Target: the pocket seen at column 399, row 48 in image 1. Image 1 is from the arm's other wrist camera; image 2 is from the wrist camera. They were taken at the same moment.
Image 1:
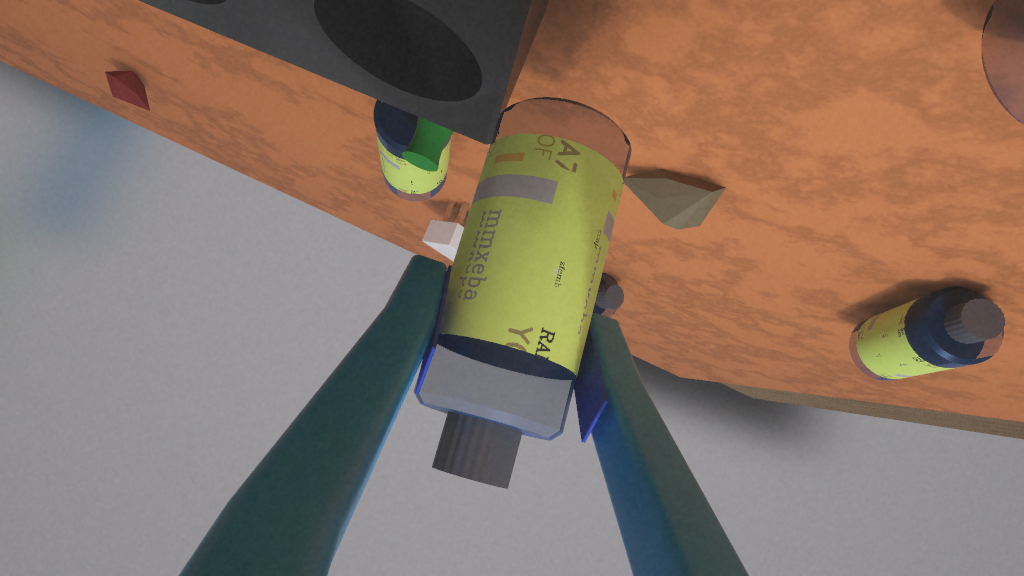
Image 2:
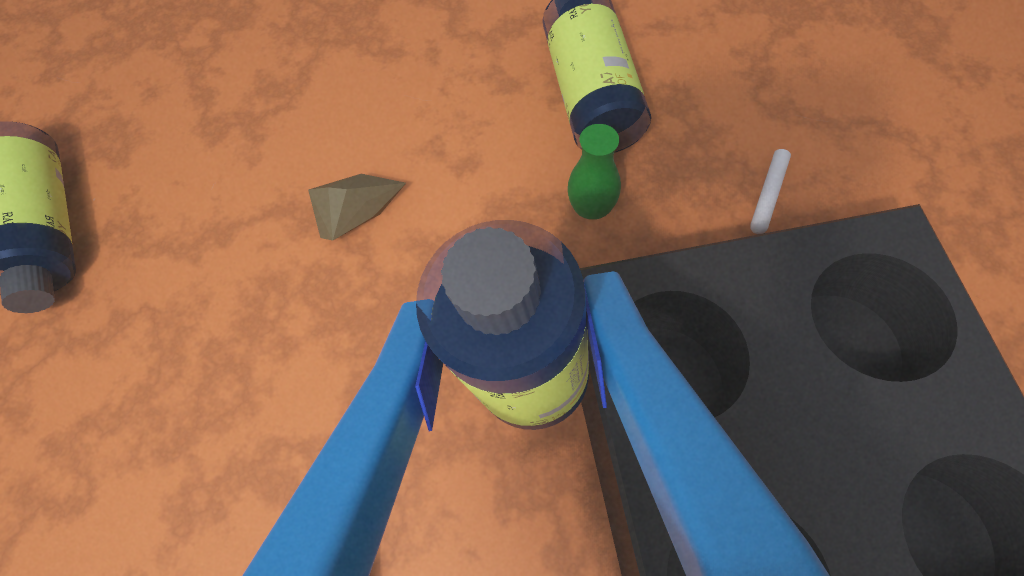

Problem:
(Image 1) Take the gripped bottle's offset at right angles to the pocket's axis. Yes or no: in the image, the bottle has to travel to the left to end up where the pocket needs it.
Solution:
Yes

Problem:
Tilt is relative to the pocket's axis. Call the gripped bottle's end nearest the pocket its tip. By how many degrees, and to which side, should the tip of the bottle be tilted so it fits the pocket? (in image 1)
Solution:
4° to the right

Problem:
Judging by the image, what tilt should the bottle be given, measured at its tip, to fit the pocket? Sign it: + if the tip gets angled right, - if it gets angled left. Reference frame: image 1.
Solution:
4°

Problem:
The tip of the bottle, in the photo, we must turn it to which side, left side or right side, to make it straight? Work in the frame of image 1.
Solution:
right

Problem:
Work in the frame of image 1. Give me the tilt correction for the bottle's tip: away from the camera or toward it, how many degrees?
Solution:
Toward the camera, 4°

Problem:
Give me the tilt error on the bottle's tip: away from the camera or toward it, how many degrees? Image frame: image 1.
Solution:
Away from the camera, 4°

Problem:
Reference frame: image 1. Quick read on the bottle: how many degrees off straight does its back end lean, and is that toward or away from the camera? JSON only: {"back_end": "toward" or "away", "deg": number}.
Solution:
{"back_end": "toward", "deg": 4}
